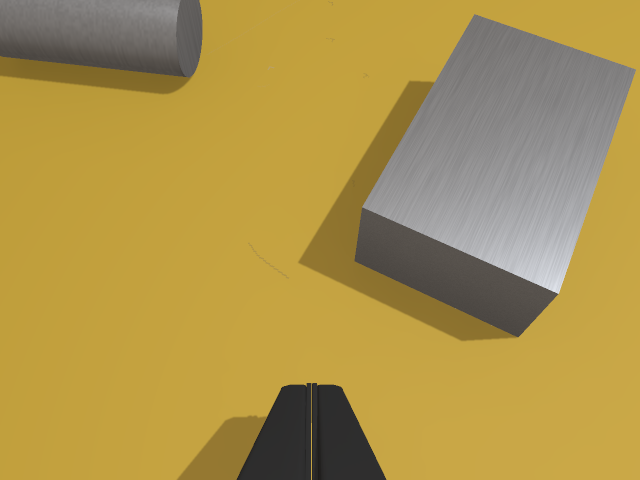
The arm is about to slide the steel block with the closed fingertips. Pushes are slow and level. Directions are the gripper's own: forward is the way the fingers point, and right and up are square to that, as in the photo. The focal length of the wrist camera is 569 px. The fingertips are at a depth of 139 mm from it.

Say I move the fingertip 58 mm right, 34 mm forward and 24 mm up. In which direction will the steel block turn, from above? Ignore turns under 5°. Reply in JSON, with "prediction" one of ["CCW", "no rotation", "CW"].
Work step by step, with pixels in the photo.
The push goes from (311, 394) to (516, 245).
In the photo, it goes mostly right.
The center of mass is at (495, 165). Projected to the push's height, it's at (503, 146).
The push's line passes below the center of mass.
Pushing right, below the center of mass, turns it counterclockwise.
Answer: {"prediction": "CCW"}

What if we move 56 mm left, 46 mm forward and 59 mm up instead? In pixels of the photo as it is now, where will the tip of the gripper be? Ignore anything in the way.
(108, 109)

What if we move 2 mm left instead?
(304, 394)
